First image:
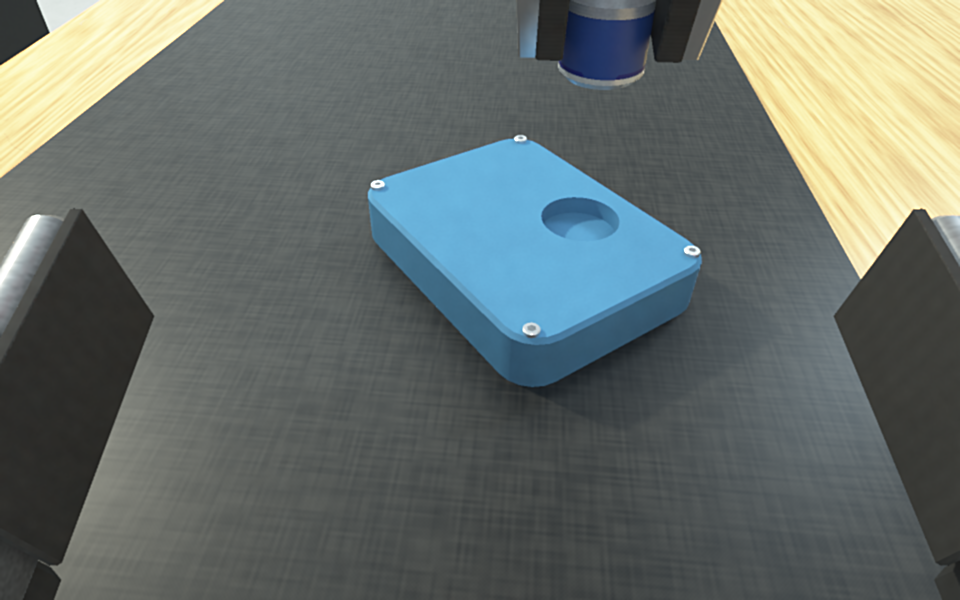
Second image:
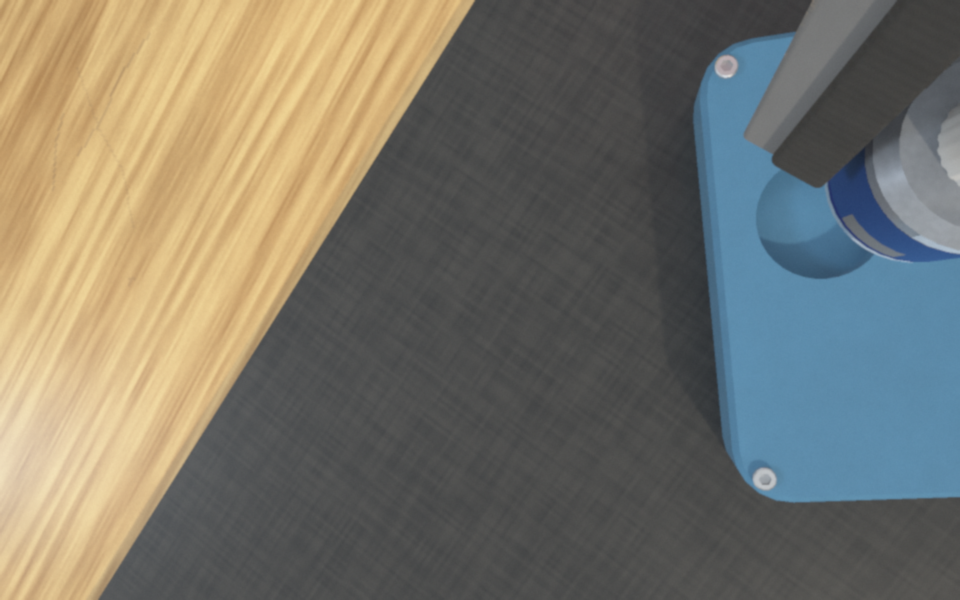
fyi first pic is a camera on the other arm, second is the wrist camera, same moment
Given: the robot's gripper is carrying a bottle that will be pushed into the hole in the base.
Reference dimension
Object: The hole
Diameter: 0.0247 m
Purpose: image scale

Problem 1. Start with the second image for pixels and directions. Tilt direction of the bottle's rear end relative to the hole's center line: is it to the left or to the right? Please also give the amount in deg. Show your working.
Leading end at [910, 179]
10 mm back along its center line: [942, 165]
If it were straight, that would be at [941, 165]
The difference has a component of 1.5 px to the right
At about 9.08 px/mm, that's 1.5 / 9.08 = 0.2 mm
Its rear end leans asin(0.2 / 10) = 1° that way, so its leading end points to the left
So: 1 degree right
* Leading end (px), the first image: [599, 75]
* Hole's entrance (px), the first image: [580, 218]
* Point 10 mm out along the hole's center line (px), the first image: [583, 191]
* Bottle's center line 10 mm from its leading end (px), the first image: [604, 37]
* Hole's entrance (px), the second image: [821, 216]
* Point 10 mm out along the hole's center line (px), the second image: [835, 210]
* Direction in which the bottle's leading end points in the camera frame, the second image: [0.18, -0.01, 0.98]
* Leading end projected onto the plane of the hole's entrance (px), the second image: [821, 217]
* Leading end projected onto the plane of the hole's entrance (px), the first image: [579, 218]
